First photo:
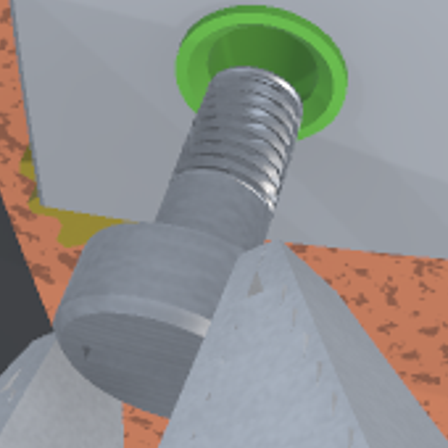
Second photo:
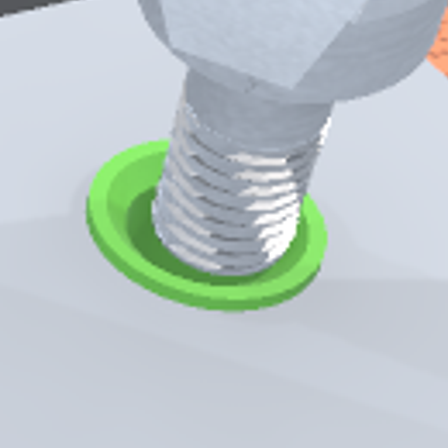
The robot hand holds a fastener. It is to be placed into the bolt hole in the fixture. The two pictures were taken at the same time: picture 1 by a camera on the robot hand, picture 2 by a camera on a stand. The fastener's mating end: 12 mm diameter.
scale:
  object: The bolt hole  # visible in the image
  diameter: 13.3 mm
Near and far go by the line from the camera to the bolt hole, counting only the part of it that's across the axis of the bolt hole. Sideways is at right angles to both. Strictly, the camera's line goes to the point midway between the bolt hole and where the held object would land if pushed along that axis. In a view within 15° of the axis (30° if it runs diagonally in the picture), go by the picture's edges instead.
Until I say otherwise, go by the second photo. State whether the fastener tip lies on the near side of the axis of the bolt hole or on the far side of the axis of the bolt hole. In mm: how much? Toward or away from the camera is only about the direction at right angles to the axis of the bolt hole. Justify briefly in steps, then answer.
The second photo: leading end at (220, 226), bolt hole at (207, 216)
The first photo: leading end at (256, 99), bolt hole at (259, 81)
Let g be the gap along the axis, d the offset away from the second photo's camera, and s the offset to the right in the second photo
s ≈ 1.3 mm
In the second photo it looks -0.5 mm out along the axis: 0.76 g + 0.65 d = -0.5
In the first photo it looks 2.2 mm out along the axis: 0.67 g - 0.6 d + 0.44 s = 2.2
Solving: g = 0.9 mm, d = -1.8 mm
Answer: 1.8 mm to the near side
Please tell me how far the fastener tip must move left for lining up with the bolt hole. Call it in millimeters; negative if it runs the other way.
+1.3
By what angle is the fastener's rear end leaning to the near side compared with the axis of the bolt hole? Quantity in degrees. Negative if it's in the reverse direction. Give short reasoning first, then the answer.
If it were straight, the fastener would be seen about 49° from end-on
It's seen about 42° from end-on
Its rear end leans 49 - 42 = 7° to the near side, so its leading end points to the far side
Answer: +7
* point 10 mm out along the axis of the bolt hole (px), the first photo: (246, 140)
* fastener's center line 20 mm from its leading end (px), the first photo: (209, 232)
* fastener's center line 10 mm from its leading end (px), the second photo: (242, 149)
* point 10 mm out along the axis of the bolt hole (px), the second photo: (233, 130)
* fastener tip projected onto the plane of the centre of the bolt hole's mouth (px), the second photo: (218, 233)
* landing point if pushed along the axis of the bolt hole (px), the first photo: (257, 94)
